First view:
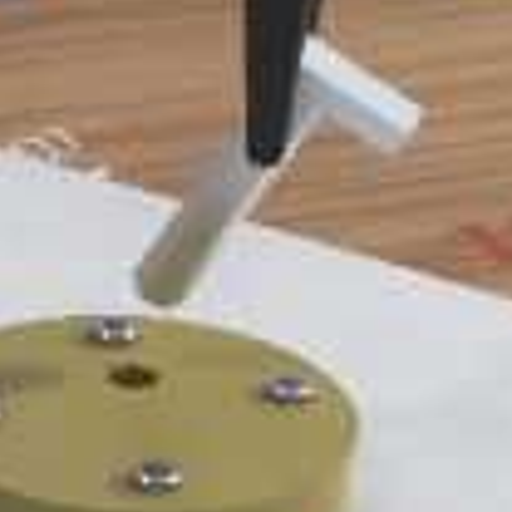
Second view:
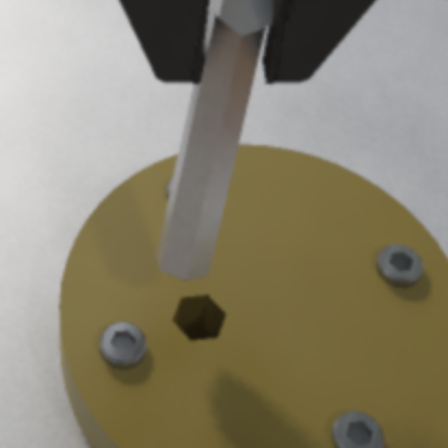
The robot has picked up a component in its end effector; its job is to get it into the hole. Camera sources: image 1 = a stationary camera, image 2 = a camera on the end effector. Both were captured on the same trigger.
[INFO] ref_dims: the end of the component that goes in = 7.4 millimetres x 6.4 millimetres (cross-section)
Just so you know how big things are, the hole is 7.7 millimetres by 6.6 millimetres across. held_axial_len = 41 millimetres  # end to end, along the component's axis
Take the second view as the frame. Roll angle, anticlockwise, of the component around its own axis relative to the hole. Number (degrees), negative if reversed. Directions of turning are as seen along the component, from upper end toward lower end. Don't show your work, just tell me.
+23

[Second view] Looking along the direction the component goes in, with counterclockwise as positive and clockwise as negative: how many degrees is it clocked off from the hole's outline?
23°

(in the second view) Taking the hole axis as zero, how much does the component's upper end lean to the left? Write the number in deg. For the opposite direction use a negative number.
-4

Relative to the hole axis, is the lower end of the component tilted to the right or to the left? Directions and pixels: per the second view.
Left

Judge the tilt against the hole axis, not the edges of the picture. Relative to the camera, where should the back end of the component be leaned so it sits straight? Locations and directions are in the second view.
Toward the camera

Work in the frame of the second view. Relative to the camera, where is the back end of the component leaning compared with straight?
Away from the camera
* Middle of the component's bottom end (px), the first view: (153, 291)
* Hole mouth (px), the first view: (133, 376)
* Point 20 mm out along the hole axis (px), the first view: (146, 229)
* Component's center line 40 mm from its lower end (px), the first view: (327, 57)
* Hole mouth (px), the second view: (199, 317)
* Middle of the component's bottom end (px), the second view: (181, 268)
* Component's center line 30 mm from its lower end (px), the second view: (229, 55)
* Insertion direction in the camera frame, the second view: [0.00, 0.70, 0.71]
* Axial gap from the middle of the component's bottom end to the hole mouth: 10.5 mm
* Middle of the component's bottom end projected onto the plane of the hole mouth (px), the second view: (175, 309)
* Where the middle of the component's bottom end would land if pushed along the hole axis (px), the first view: (146, 367)

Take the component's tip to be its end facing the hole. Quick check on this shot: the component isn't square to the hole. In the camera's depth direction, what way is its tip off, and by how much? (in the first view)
Away from the camera, 15°

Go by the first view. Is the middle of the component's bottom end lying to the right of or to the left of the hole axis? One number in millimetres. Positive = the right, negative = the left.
+1.7
